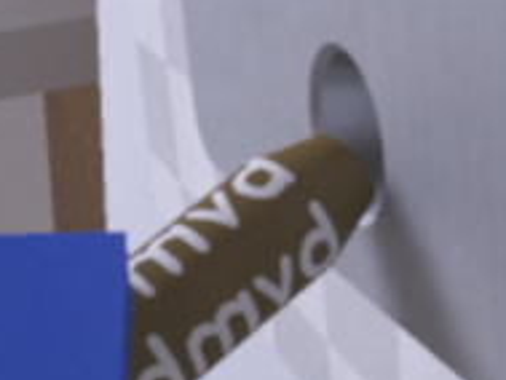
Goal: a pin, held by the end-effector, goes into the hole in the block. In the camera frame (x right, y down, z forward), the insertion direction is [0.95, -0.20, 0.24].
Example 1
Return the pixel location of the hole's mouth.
(344,135)

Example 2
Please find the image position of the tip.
(343,169)

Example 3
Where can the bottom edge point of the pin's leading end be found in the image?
(366,205)

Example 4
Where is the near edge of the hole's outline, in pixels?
(375,127)

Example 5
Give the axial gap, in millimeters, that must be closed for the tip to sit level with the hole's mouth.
2 mm

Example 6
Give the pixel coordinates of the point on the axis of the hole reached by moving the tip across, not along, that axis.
(325,139)

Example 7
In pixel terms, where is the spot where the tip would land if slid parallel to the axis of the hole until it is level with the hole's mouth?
(362,165)

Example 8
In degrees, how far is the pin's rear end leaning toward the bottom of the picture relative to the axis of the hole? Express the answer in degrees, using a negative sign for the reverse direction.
25

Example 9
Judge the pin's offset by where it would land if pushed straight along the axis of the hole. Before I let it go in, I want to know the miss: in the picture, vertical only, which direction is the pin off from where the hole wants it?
Down

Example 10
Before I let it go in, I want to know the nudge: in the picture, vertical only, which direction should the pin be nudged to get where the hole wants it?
Up

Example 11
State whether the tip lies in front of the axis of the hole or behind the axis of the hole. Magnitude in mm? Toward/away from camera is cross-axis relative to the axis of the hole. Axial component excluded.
3 mm in front

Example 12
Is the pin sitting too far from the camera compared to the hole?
No

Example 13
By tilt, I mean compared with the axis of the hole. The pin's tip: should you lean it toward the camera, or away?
toward

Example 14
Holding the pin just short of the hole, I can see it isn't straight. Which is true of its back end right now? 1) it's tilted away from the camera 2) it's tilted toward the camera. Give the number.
2

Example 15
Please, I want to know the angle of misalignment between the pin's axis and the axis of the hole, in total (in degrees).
26
